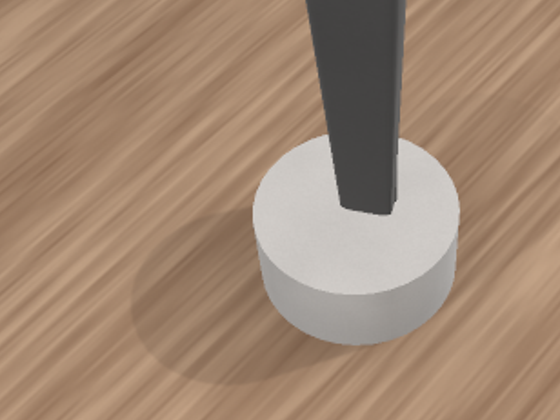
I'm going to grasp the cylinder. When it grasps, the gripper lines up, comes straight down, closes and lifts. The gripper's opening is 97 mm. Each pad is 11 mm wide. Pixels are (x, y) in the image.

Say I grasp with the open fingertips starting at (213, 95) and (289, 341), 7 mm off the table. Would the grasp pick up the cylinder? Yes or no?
No
